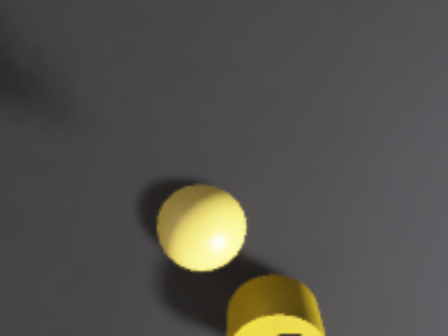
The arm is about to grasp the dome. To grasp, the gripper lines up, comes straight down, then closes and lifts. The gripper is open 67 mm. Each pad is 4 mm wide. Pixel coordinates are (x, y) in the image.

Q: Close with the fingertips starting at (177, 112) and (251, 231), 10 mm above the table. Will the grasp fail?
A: Yes
